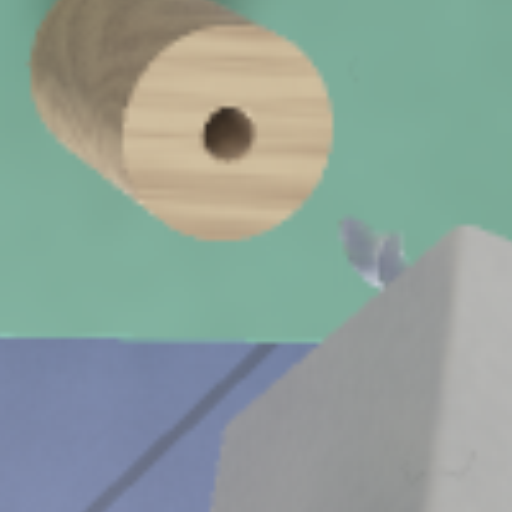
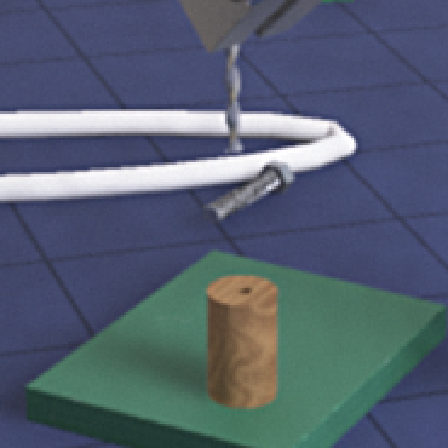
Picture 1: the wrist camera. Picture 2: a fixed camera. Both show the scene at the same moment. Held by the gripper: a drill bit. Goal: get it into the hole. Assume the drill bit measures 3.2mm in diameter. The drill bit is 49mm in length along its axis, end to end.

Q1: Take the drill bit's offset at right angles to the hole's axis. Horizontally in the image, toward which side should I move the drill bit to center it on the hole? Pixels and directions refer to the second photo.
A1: The right.
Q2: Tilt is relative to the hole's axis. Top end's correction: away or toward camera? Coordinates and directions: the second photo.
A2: away
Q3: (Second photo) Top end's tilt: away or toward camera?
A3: toward
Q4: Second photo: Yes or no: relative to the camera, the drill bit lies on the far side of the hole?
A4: No
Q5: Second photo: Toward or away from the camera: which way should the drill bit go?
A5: Away from the camera
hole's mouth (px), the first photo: [229, 133]
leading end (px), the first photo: [362, 237]
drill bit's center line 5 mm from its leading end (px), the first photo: [386, 260]
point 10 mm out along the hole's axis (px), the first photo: [280, 166]
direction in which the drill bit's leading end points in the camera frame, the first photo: [-0.30, -0.31, 0.90]
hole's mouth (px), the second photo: [242, 290]
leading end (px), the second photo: [234, 150]
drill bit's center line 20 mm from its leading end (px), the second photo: [230, 56]
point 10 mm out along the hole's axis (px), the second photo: [242, 245]
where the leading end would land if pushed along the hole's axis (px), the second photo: [234, 295]
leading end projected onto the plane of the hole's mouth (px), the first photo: [189, 124]
